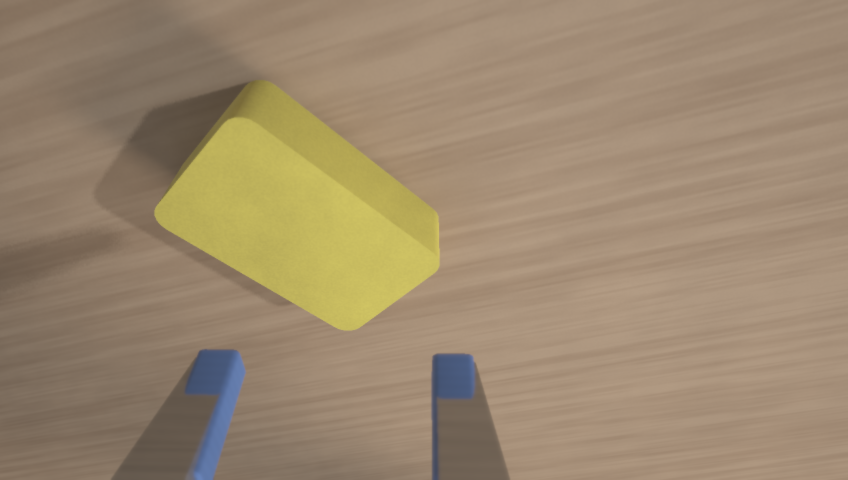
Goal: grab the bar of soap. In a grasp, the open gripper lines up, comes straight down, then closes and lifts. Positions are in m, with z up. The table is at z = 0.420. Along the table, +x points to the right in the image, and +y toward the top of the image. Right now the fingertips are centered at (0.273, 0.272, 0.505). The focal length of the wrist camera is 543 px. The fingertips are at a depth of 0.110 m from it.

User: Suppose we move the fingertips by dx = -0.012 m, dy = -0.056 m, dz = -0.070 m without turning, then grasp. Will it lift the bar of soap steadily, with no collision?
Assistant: No

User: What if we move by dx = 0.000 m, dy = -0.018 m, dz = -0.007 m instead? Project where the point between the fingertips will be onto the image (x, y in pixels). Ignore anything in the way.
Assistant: (349, 384)

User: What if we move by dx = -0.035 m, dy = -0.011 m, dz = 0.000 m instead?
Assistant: (179, 392)

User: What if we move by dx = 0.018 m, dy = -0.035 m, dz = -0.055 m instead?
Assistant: (426, 289)

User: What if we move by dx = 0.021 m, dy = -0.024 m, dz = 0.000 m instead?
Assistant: (440, 425)

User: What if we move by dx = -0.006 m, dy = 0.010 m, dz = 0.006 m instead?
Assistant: (292, 353)

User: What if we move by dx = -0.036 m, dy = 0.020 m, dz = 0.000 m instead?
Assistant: (127, 294)

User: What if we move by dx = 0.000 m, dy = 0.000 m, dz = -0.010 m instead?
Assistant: (343, 326)
